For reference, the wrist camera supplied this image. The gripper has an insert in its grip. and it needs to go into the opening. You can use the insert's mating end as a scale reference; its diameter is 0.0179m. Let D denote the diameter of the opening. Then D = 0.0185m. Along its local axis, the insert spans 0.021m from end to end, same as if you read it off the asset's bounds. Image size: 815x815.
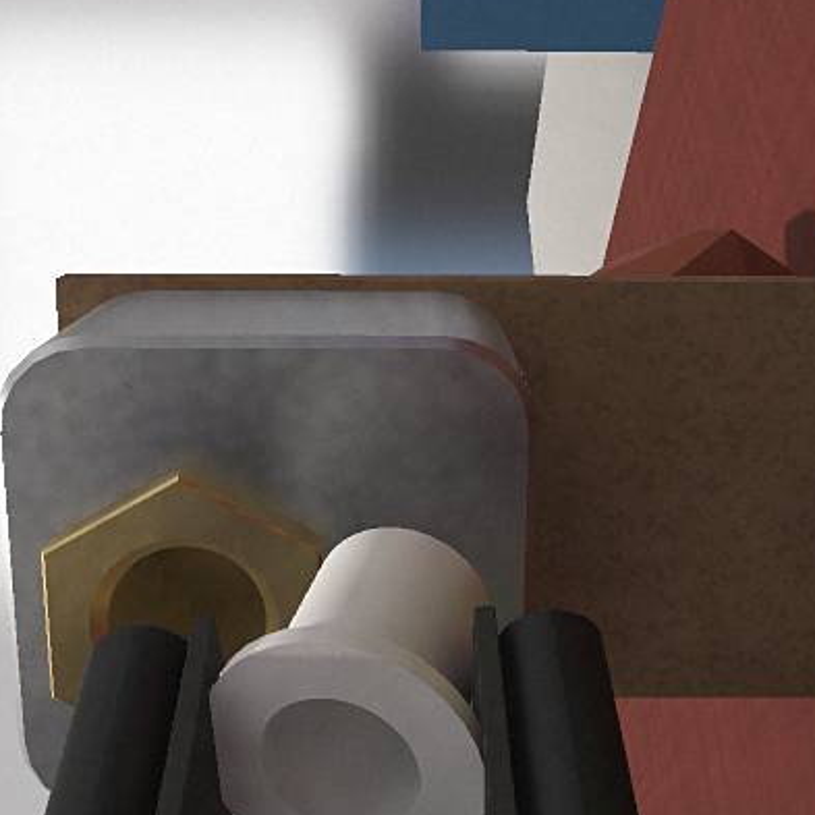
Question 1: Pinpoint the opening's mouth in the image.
(184, 627)

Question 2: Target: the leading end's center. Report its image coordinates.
(402, 605)

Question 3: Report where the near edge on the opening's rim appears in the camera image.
(199, 554)

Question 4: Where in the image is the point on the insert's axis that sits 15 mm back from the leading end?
(360, 712)

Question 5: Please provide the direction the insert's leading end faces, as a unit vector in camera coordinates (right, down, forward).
[0.22, -0.33, 0.92]

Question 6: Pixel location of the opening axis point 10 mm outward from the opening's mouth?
(163, 676)

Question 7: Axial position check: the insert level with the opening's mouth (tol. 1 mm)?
no

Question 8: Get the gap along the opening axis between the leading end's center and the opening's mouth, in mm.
14.2

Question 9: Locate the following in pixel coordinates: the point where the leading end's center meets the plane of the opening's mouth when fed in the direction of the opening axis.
(402, 543)

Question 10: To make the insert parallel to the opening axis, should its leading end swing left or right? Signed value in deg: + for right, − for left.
-11.4

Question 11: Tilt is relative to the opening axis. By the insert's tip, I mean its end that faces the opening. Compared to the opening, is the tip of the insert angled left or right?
Right.

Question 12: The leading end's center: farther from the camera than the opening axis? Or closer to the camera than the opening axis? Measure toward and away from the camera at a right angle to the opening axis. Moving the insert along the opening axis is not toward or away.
closer

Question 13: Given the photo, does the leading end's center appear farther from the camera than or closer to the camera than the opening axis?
closer

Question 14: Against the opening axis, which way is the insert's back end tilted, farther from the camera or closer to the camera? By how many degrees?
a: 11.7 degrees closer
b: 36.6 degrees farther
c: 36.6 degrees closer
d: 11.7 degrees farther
d

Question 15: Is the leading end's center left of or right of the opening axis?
right

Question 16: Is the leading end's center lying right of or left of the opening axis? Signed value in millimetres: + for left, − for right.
-22.2
